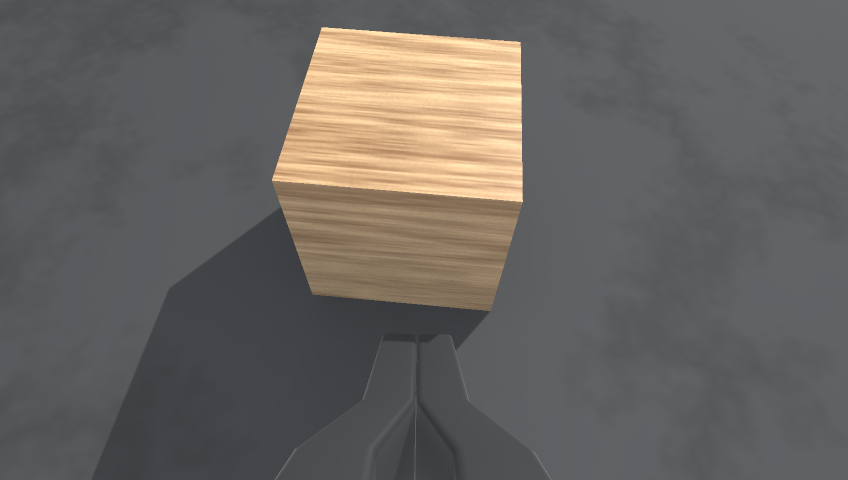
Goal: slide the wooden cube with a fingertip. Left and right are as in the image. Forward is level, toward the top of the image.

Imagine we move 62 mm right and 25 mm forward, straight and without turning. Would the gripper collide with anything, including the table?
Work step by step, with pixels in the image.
Path of the gripper's tip: (416, 371) to (674, 270)
Height above the table: 19 mm to 19 mm
Nothing is in the way.
Answer: No.

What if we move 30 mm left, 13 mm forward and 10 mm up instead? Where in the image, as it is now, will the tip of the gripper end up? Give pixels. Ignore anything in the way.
(273, 293)

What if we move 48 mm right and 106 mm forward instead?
(565, 55)
